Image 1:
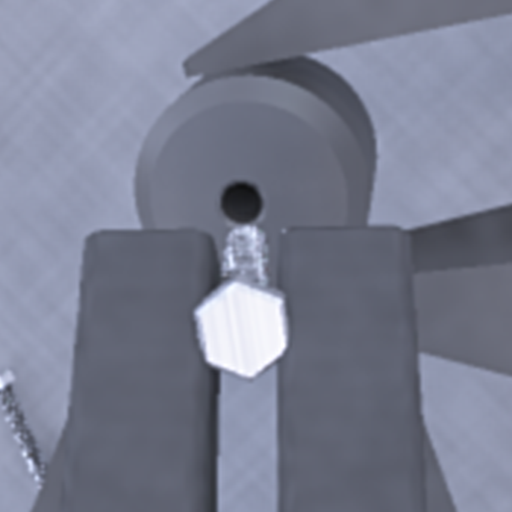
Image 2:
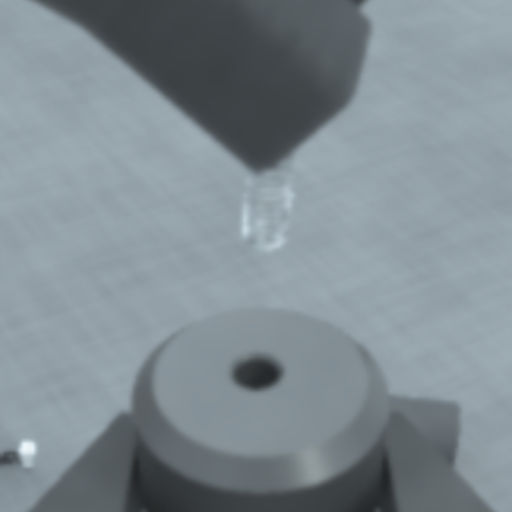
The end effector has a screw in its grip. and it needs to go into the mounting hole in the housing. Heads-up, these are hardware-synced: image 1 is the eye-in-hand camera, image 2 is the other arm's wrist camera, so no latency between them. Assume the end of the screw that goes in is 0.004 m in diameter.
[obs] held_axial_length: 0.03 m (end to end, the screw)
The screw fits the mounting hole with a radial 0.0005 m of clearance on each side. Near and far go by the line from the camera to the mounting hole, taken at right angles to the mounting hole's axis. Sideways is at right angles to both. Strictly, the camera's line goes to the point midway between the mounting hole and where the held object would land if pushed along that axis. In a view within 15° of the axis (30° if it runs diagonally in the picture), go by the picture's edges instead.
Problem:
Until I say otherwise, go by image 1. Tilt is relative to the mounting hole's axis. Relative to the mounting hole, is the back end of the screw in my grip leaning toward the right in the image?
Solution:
Yes
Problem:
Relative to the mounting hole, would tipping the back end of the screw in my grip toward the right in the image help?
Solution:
No
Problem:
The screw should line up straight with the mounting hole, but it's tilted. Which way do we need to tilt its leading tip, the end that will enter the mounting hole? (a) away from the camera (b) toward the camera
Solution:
b
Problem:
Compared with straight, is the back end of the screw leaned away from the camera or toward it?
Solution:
Toward the camera
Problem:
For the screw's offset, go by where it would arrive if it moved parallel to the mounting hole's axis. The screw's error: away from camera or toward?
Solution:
Toward the camera.
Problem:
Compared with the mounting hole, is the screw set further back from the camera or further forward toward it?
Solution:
Further forward
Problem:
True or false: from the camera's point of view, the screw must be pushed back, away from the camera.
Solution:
True
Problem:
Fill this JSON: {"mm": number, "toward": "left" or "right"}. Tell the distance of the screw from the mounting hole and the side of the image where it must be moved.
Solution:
{"mm": 2.5, "toward": "left"}
